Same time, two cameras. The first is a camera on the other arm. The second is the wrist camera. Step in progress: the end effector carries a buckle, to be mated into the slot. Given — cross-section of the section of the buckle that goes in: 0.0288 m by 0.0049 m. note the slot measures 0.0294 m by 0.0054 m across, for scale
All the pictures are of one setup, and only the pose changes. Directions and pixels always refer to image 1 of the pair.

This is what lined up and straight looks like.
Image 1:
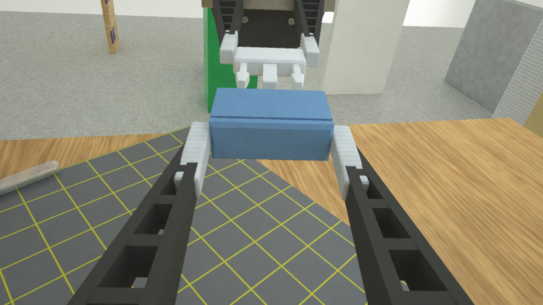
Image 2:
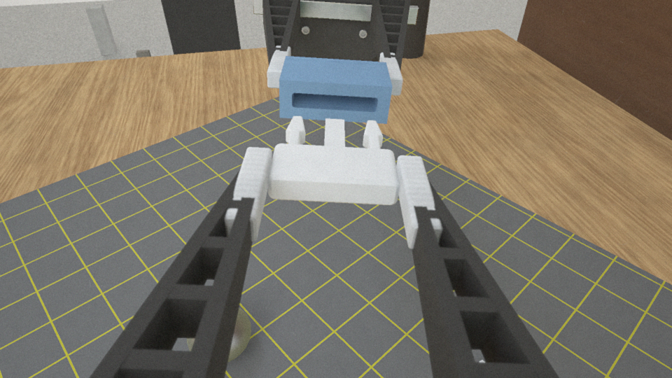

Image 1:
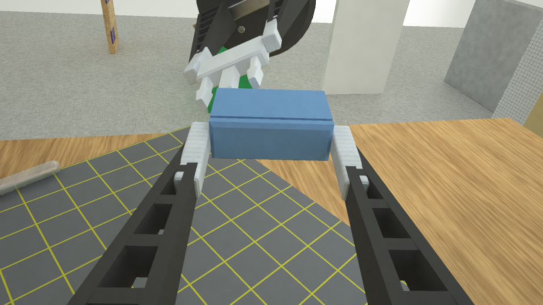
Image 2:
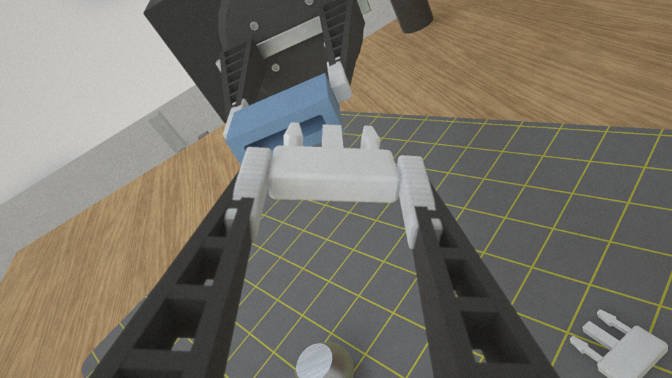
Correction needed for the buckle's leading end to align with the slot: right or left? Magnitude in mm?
right, 16.5 mm
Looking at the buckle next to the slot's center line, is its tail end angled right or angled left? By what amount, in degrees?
0°
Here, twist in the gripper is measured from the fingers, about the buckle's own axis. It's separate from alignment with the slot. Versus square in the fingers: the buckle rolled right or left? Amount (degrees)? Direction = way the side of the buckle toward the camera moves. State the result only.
0°
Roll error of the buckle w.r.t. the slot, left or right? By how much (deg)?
left, 26°
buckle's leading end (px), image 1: (227, 94)
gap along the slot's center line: 9.1 mm

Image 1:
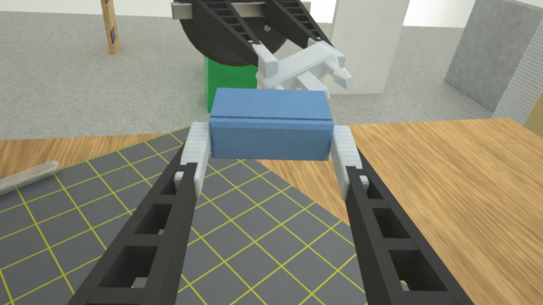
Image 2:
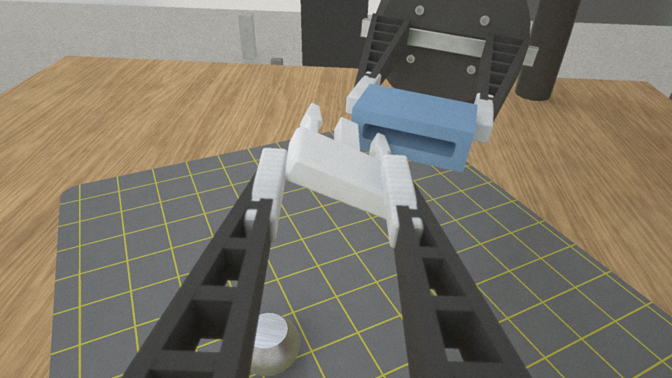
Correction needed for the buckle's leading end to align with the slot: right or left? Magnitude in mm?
left, 19.5 mm
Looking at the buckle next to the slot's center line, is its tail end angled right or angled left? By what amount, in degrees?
left, 17°
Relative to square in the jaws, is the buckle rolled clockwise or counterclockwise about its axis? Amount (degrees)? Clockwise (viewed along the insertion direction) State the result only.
clockwise, 23°
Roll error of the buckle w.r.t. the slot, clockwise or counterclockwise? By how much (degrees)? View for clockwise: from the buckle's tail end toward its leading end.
clockwise, 22°
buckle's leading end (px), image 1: (322, 97)
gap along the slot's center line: 4.1 mm

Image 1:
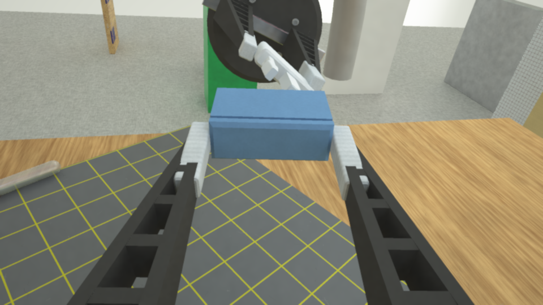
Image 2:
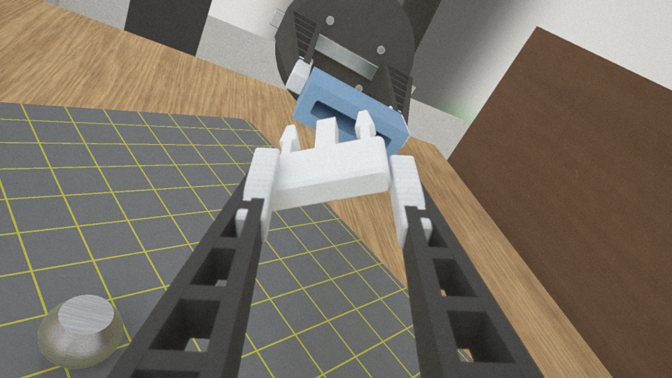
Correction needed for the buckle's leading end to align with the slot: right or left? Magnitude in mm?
left, 8.9 mm
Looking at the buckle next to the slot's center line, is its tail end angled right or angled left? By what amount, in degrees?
left, 5°
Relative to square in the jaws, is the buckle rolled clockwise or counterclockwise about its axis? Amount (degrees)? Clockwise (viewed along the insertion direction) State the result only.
counterclockwise, 16°
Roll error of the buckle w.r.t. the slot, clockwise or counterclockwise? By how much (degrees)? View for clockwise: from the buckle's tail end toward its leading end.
counterclockwise, 41°
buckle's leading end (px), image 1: (293, 93)
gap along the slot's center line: 10.8 mm
